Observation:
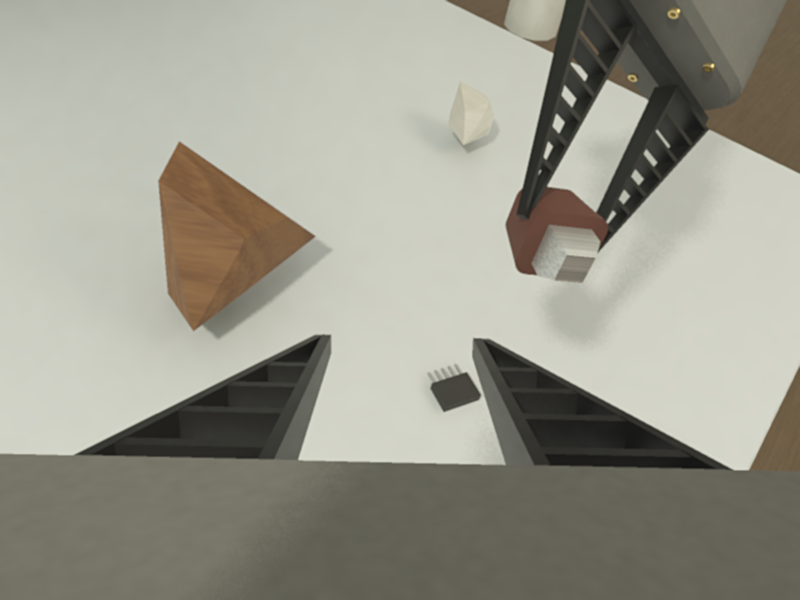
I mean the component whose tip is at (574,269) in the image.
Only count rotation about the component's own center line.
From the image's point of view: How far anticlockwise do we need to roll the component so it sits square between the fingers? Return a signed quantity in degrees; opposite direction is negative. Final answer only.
-32
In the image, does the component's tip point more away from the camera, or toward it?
toward
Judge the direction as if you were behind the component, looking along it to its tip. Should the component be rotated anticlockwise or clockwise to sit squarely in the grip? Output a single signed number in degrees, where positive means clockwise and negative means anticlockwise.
-32
